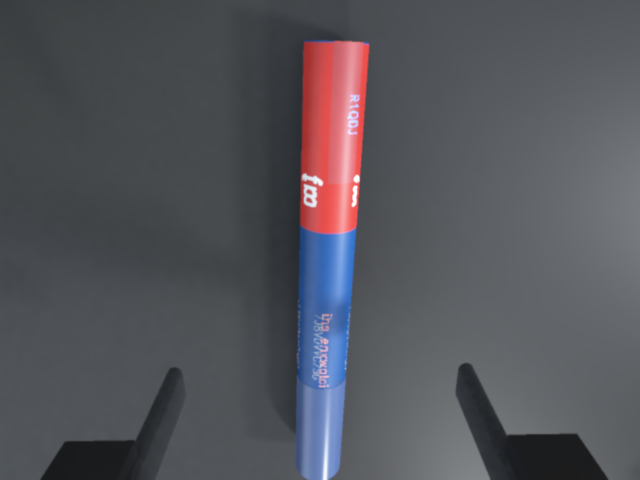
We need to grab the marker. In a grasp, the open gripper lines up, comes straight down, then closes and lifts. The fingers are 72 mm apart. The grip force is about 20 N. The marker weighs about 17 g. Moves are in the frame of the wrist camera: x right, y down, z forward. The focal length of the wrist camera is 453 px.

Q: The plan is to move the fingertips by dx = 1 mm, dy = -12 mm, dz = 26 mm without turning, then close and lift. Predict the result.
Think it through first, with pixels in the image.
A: Open fingertips: (211, 320) and (433, 317)
Their height above the table: 4 mm
Way in: clear.
The fingers overlap it by 12 mm from their tips.
Width at the pads: 15 mm
Once gripped, the pads press on it head-on.
Weight: about 17 g
Center of mass: (325, 293), 12 mm horizontally from the middle of where it's gripped
The pads can hold that.
Answer: It's held firmly, and lifts cleanly.
